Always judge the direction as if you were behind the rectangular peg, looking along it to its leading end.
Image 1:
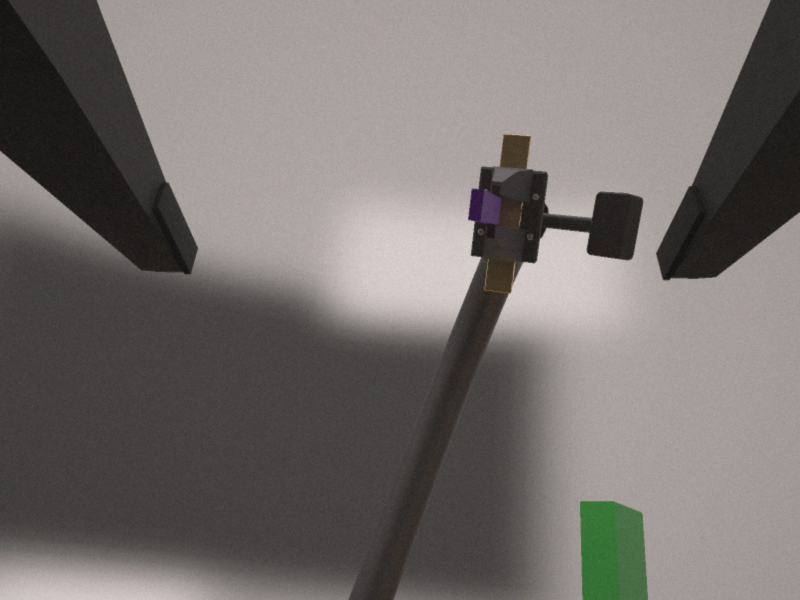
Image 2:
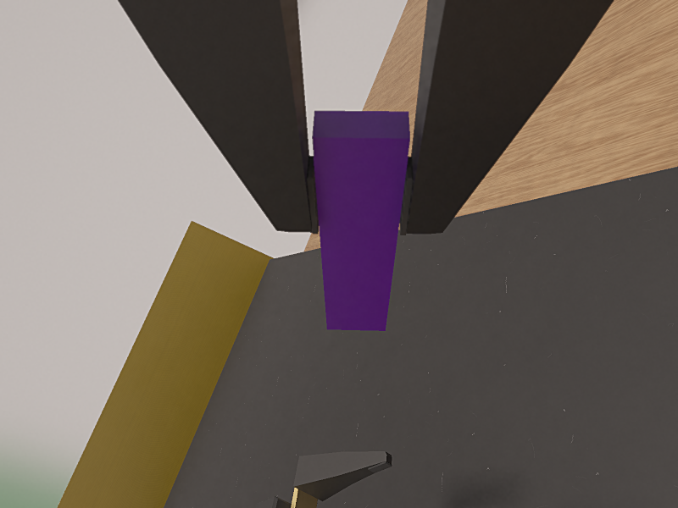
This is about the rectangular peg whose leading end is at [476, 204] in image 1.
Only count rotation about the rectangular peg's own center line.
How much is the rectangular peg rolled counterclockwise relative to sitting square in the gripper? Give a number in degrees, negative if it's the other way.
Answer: 0
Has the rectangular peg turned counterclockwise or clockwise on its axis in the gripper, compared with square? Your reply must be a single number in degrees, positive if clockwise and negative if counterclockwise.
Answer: 0
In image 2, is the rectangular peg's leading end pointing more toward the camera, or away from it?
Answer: Away
